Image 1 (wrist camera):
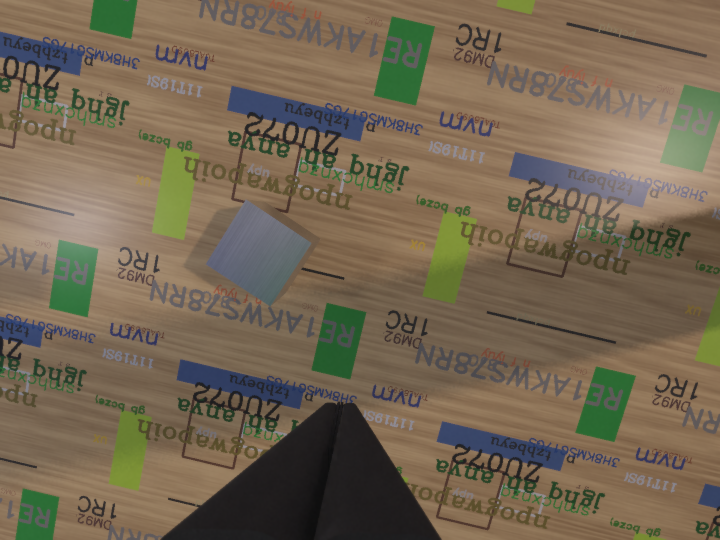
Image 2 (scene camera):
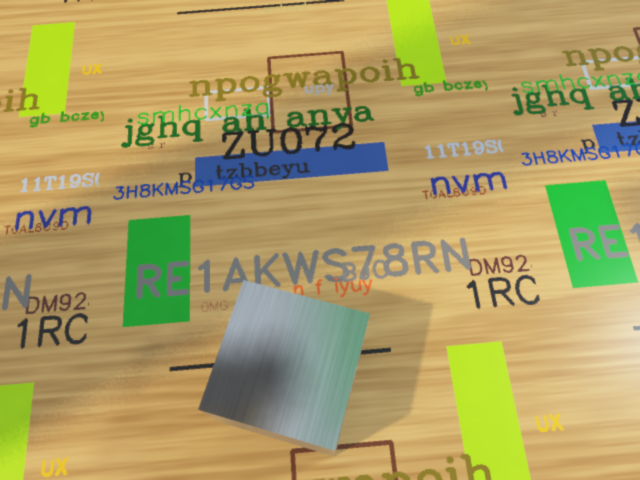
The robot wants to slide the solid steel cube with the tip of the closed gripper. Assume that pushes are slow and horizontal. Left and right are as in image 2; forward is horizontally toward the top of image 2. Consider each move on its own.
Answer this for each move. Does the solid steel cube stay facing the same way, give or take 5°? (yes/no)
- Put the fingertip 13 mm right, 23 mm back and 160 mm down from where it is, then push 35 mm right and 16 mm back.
no
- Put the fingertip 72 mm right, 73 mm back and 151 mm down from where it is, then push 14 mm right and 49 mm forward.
no
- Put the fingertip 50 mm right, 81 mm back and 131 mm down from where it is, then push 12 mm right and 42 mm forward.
yes
